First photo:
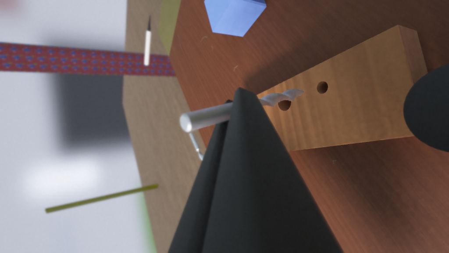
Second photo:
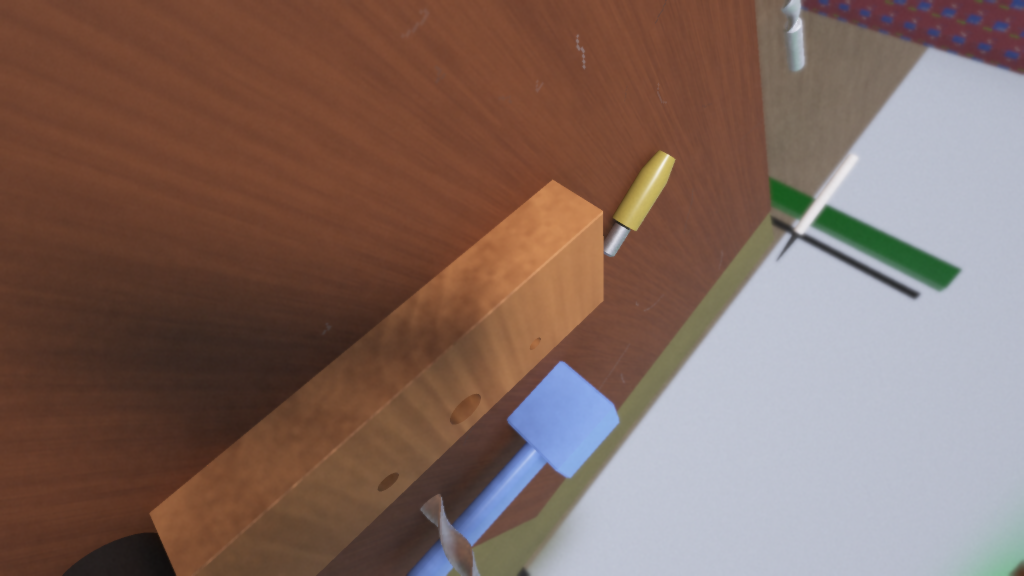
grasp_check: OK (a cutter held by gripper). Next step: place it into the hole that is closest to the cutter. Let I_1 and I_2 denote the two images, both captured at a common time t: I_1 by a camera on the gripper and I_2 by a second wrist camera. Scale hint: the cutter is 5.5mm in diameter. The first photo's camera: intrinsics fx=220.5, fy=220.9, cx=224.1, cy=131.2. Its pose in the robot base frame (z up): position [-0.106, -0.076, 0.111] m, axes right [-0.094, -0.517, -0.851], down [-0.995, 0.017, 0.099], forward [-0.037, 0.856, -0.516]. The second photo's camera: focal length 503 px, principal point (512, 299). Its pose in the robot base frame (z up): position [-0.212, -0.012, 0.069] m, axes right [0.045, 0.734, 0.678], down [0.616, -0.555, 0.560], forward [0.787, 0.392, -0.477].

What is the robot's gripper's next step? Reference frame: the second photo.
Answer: Tilt the cutter's back end 8° right and 9° to the far side, pivoting on its leading end. Move the cutter 4.5 mm left and 1.8 mm to the far side. Then guide it straight in.
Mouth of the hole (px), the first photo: (322, 87)
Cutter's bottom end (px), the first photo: (298, 93)
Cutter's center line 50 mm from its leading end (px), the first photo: (214, 115)
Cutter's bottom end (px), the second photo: (430, 502)
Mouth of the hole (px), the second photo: (388, 481)
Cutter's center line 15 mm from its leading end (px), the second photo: (463, 559)
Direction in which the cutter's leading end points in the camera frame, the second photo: [-0.56, -0.53, 0.64]
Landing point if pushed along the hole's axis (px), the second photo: (402, 466)
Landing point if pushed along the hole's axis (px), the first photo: (314, 93)
